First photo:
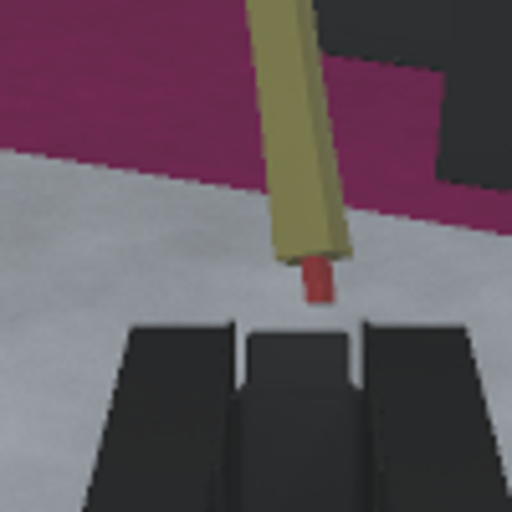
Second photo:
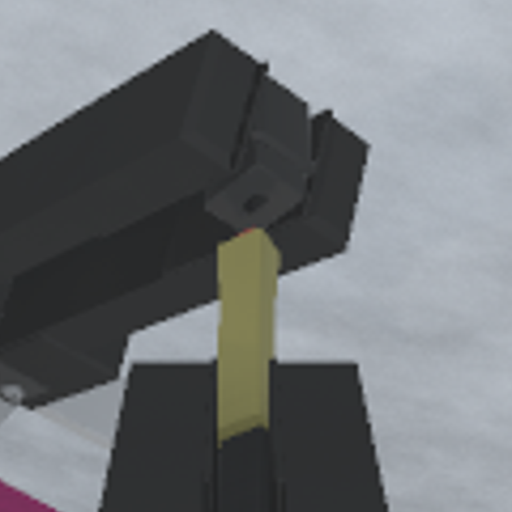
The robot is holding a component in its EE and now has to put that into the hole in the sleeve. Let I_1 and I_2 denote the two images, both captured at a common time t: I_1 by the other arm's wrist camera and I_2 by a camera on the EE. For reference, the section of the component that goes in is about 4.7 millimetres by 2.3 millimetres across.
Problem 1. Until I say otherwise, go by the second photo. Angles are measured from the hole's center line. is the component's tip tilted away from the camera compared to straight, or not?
yes

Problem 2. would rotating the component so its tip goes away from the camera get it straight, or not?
no

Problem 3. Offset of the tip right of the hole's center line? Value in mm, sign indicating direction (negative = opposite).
-0.9

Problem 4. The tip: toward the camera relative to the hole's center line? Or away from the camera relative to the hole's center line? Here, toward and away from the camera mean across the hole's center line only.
Away

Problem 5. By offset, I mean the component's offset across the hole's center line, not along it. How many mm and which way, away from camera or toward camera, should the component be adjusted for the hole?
4.4 mm toward the camera.

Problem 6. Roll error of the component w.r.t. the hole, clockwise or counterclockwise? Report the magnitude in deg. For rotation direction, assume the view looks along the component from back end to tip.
Unclear from this view: probably between 25° clockwise and 16° counterclockwise. I'd look again from closer, or from another side.
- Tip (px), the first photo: (320, 303)
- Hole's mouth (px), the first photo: (298, 330)
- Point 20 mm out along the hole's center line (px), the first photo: (298, 147)
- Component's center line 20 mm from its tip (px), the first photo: (295, 121)
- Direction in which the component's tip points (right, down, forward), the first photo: [0.13, 0.99, -0.11]
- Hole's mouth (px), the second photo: (254, 203)
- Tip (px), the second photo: (248, 235)
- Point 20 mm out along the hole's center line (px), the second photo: (254, 291)
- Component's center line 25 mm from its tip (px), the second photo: (246, 327)
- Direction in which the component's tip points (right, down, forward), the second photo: [-0.01, -0.62, 0.78]
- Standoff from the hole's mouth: 3.0 mm
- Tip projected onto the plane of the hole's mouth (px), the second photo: (248, 222)
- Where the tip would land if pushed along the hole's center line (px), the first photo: (320, 331)

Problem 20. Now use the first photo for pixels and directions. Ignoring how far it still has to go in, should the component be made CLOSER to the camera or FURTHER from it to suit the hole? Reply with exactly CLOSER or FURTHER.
FURTHER

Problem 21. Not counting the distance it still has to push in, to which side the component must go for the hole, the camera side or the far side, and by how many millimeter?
To the far side, 3.8 mm.
